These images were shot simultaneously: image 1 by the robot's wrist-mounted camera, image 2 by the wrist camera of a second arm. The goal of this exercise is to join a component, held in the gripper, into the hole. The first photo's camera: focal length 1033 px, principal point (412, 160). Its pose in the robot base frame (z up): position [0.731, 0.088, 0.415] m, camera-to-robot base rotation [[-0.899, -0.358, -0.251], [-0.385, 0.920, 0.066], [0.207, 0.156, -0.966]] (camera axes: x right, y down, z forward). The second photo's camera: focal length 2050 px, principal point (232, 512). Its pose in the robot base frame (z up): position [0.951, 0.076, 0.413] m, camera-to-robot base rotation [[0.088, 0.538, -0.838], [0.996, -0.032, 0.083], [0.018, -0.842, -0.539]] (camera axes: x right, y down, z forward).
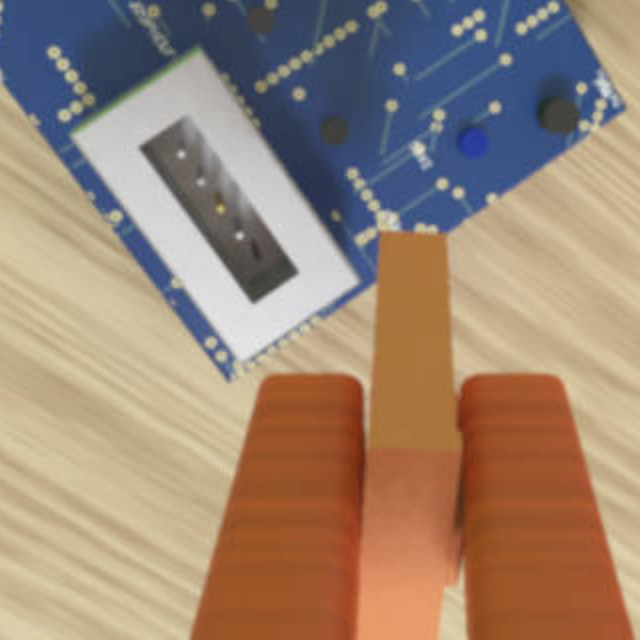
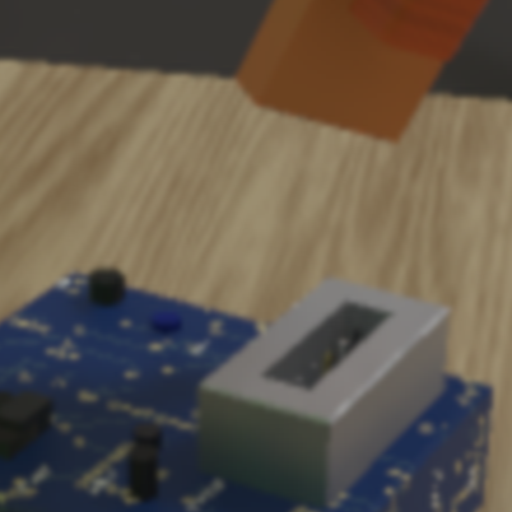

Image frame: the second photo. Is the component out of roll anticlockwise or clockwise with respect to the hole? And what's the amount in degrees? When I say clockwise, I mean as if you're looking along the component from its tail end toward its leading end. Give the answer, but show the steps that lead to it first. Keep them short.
Across its leading end, its midline runs from (244, 93) to (385, 132)
Matched to the hole, that would run from (279, 124) to (351, 103)
So it's rolled about 34° clockwise
Answer: 34° clockwise
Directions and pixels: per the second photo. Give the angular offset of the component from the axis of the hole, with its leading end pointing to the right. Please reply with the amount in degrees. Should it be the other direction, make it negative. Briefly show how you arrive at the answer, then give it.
Leading end at (316, 113)
10 mm back along its center line: (352, 47)
If it were straight, that would be at (319, 39)
The difference has a component of 32.9 px to the right
At about 7.75 px/mm, that's 32.9 / 7.75 = 4.2 mm
Its tail end leans asin(4.2 / 10) = 25° that way, so its leading end points to the left
Answer: -25
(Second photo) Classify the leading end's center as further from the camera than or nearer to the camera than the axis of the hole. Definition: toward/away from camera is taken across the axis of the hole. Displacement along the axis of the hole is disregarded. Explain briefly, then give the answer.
Leading end at (316, 113), hole at (328, 343)
Gap along the axis ≈ 23.6 mm
Pushed straight in, it lands at (310, 275)
Its miss has a component of 67.4 px further from the camera
Scale that way ≈ 3.4 px/mm
Offset = 67.4 / 3.4 = 19.8 mm
Answer: Further
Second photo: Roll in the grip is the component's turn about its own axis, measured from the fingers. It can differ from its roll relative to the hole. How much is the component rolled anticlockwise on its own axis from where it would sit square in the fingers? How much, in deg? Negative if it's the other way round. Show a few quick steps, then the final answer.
Across its leading end, its midline runs from (244, 93) to (385, 132)
Square in the fingers, that would run from (247, 96) to (382, 129)
So it's rolled about 4° clockwise
Answer: -4
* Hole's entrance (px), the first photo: (221, 211)
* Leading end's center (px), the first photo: (406, 322)
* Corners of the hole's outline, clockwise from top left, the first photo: (137, 147), (187, 113), (300, 273), (252, 305)
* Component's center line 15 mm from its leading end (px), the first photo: (405, 427)
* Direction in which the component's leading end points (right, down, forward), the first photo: [0.00, -0.52, 0.85]
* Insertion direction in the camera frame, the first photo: [-0.21, -0.16, 0.97]
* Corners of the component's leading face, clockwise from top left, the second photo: (233, 80), (374, 119), (397, 145), (255, 107)
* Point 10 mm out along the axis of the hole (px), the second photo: (332, 273)
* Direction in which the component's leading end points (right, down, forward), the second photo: [-0.44, 0.76, 0.47]
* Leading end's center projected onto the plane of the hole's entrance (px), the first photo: (368, 265)
